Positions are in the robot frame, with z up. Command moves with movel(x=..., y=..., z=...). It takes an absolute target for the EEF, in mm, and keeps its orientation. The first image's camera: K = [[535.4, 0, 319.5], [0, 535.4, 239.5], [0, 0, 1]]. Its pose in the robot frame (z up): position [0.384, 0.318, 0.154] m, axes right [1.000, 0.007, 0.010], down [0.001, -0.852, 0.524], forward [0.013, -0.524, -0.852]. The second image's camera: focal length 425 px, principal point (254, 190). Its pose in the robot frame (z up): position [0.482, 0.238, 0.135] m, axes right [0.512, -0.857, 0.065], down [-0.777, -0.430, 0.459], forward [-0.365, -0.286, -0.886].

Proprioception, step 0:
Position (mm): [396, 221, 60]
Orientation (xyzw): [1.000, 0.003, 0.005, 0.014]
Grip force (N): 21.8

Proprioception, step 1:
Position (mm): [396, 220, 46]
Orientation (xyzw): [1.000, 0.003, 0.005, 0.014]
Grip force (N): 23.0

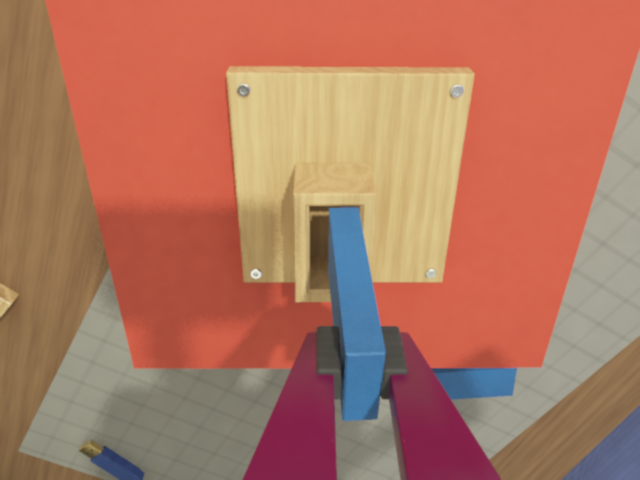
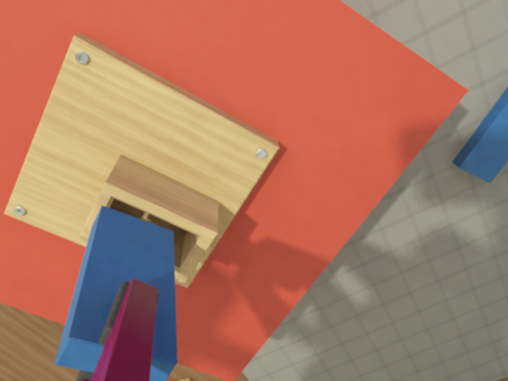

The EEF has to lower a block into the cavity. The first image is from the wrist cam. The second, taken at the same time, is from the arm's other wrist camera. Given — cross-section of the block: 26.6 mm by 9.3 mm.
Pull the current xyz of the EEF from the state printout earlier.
[396, 220, 46]
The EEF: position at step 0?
[396, 221, 60]
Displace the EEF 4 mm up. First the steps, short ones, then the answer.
Now at [396, 220, 46]
Move by [0, 0, 4]
x: 396 + 0 = 396
y: 220 + 0 = 220
z: 46 + 4 = 50
Answer: movel(x=396, y=220, z=50)
